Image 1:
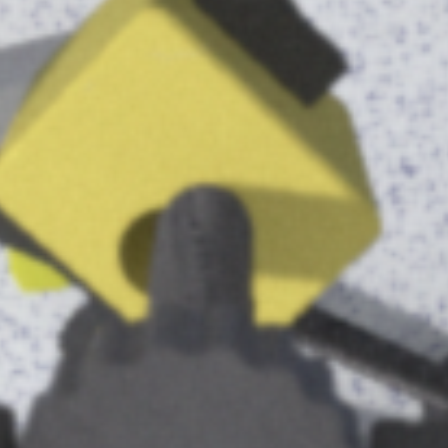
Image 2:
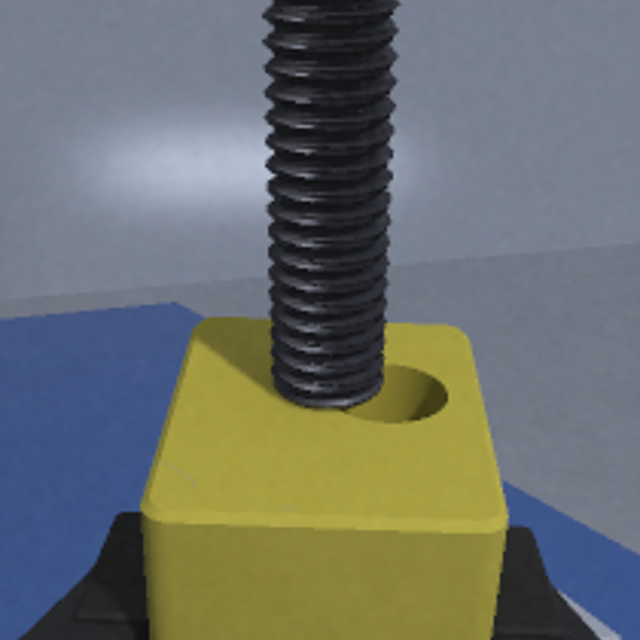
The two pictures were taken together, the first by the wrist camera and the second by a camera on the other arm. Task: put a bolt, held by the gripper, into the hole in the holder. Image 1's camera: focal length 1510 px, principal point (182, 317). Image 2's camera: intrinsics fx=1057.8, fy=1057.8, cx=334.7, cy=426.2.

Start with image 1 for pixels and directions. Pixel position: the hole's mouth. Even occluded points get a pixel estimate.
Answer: (167, 254)
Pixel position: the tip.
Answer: (205, 226)
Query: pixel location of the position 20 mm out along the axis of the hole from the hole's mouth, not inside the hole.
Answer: (162, 317)
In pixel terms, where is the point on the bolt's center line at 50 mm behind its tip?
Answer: (196, 386)
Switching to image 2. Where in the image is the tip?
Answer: (327, 383)
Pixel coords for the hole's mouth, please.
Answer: (386, 392)
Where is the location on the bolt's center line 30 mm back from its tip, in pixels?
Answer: (330, 92)
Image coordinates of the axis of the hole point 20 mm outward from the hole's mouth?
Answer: (399, 206)
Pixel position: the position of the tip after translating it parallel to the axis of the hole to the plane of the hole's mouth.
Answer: (327, 386)
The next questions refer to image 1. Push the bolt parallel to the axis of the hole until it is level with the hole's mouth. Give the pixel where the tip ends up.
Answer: (205, 225)
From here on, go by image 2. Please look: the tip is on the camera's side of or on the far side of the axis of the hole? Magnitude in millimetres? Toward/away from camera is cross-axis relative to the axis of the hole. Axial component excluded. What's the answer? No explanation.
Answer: far side, 0.5 mm
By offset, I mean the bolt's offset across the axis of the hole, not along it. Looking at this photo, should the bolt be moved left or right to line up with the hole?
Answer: It should be moved right.
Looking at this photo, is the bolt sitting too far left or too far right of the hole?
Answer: It's sitting too far left.
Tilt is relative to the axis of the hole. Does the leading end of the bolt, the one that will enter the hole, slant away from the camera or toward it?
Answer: away
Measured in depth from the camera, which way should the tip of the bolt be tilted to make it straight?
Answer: Toward the camera
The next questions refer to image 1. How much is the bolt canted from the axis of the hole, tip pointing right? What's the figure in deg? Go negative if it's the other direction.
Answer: +1
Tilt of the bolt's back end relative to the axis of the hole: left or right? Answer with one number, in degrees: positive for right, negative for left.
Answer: -1
